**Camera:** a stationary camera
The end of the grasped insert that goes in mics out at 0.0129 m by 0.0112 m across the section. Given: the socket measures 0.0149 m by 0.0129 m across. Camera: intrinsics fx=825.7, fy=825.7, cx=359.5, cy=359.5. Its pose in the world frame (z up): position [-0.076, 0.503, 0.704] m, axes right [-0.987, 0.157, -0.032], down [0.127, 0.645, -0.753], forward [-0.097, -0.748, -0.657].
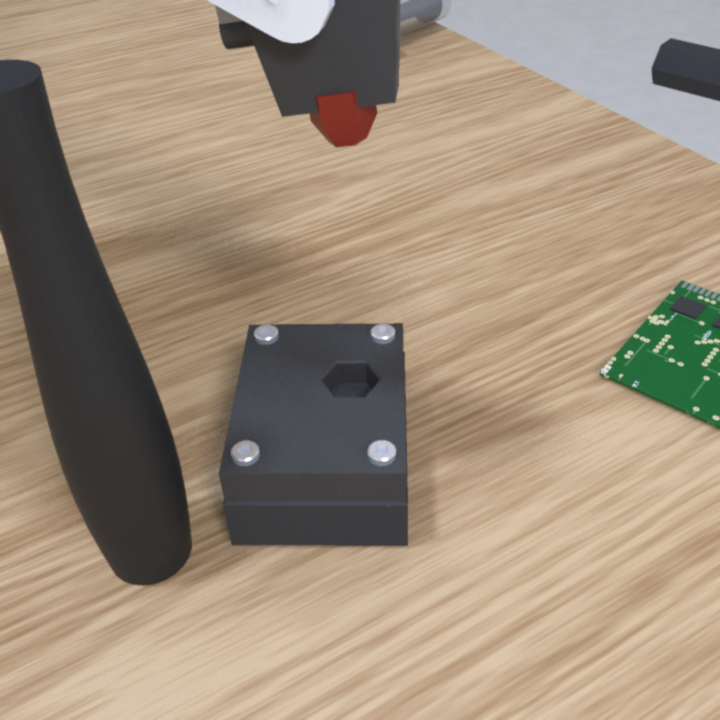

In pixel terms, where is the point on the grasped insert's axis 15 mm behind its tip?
[334, 60]

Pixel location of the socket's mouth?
[350, 378]

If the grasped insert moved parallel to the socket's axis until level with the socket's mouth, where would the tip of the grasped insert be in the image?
[359, 400]

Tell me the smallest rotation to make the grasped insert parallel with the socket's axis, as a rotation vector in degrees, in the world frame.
[-7, -6, 0]

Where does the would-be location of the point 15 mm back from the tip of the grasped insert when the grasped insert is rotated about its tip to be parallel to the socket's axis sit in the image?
[344, 62]

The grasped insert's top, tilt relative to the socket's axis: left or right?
Left

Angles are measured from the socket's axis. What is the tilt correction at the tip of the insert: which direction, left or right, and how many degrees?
Left, 7.1°

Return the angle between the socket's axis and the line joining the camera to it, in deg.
47.7

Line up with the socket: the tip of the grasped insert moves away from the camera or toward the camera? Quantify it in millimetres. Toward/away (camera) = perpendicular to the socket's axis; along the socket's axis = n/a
8.1 mm away

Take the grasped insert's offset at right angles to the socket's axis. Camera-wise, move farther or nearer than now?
Farther

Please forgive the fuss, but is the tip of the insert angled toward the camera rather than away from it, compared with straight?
Yes

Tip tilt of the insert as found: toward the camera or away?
As found, the tip is tilted 6.5° toward the camera.

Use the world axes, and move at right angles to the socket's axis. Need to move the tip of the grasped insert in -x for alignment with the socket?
No

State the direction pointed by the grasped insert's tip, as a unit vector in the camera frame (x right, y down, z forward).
[0.16, 0.81, 0.56]

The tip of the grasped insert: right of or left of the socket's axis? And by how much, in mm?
2.0 mm right

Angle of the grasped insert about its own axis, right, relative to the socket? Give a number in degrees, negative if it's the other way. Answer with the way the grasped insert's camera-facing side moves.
-3.9

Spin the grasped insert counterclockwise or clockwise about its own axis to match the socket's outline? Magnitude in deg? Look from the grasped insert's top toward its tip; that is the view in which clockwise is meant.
3.9° counterclockwise

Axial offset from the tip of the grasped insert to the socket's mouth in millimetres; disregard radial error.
69.2 mm
